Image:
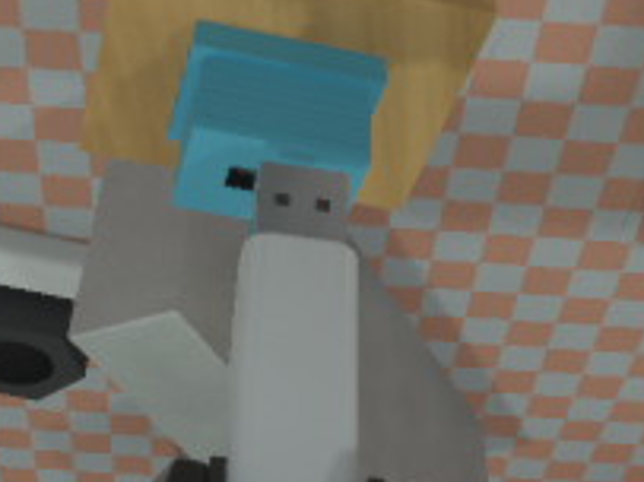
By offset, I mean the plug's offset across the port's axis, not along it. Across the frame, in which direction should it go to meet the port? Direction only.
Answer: left
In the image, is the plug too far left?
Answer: No
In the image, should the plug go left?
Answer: Yes
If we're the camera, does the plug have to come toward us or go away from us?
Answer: away from us
